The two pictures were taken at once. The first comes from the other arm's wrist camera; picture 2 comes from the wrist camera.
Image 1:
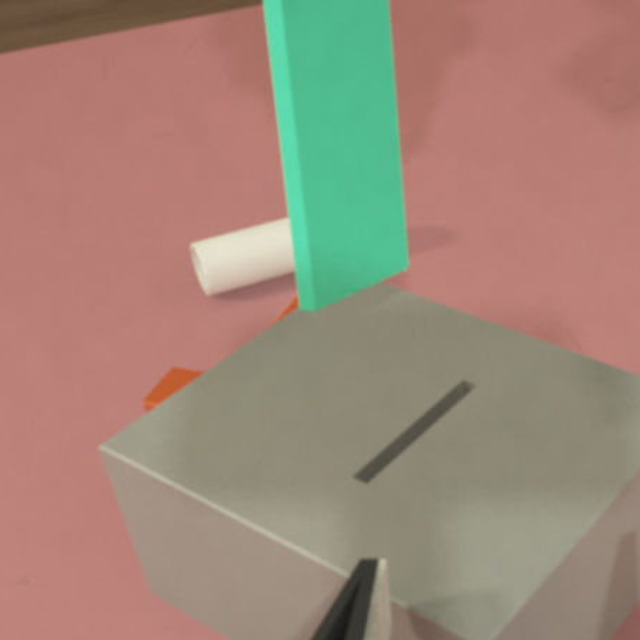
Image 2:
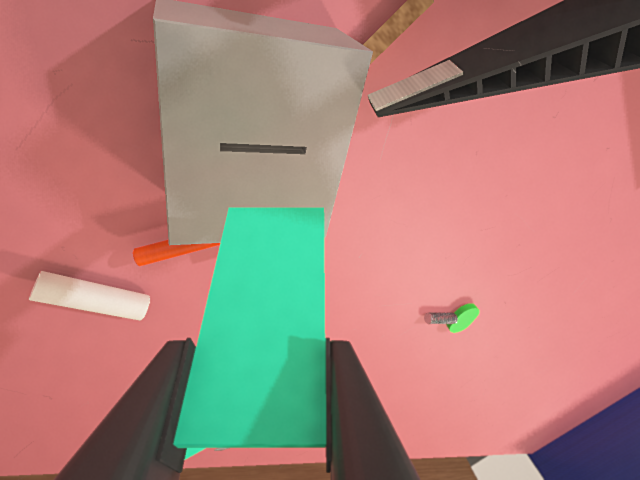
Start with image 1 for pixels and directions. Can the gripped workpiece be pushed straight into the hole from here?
Not yet. Swing the gripped workpiece's rear end 19° closer to the camera, pivoting on its tip. Twist it 13° clockwise, as seen from its rear end. Shift the gripped workpiece 7 mm right and 6 mm closer to the camera. Then push it straight in.

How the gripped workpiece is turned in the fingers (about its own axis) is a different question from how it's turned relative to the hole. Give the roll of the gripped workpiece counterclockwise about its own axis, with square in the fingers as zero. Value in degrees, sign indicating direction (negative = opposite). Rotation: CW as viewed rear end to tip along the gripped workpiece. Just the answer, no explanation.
0
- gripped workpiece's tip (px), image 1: (358, 288)
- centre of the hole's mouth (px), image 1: (417, 428)
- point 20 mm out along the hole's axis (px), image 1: (408, 333)
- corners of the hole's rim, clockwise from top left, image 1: (352, 477), (463, 379), (477, 385), (366, 484)
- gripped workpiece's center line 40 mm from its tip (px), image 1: (332, 18)
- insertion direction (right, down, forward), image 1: [0.03, 0.73, 0.69]
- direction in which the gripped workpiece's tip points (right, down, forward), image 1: [0.04, 0.91, 0.40]
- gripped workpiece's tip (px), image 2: (276, 210)
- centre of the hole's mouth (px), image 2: (264, 148)
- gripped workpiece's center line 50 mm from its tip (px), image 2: (260, 356)
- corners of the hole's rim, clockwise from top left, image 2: (220, 142), (306, 146), (305, 154), (219, 151)
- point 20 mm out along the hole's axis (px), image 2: (276, 176)
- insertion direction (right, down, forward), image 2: [-0.30, -0.61, 0.73]
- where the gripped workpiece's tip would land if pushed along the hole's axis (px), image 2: (262, 172)
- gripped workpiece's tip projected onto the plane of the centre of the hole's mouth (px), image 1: (373, 410)
